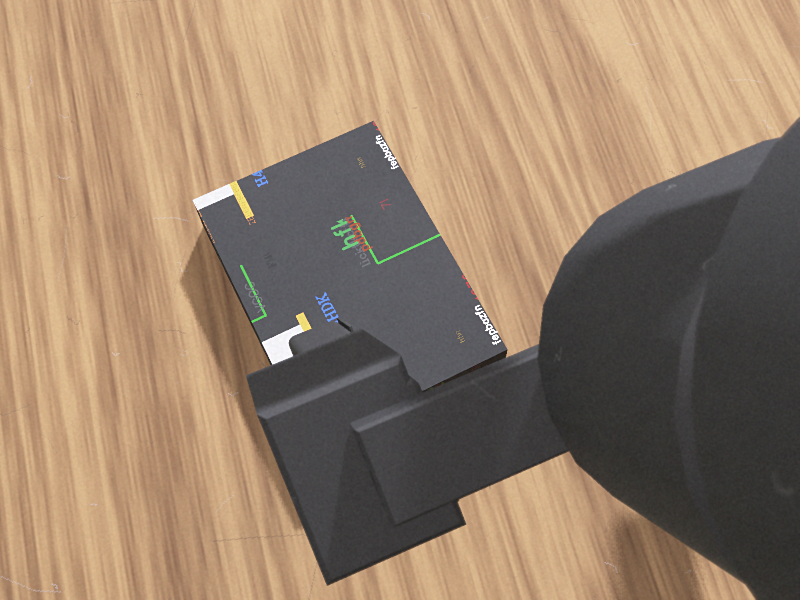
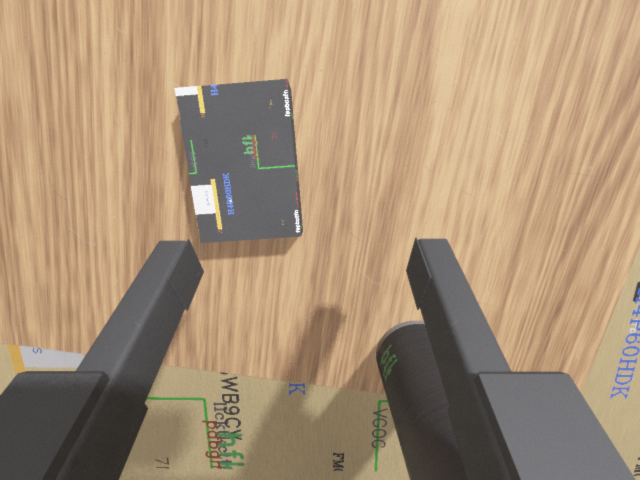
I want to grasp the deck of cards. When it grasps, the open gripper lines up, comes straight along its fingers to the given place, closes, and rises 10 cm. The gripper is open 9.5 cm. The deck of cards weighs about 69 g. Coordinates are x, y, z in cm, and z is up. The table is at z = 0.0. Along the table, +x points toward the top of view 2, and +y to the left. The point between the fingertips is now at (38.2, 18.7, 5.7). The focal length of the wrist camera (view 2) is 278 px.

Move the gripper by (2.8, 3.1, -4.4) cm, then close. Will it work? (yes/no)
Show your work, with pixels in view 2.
Open fingertips: (173, 189) and (336, 187)
Their height above the table: 1.4 cm
Way in: clear.
The fingers overlap it by 1.0 cm from their tips.
Width at the pads: 6.1 cm
Once gripped, the pads press on it about 5° from head-on.
Weight: about 69 g
Center of mass: (245, 166)
The pads can hold that.
Answer: yes
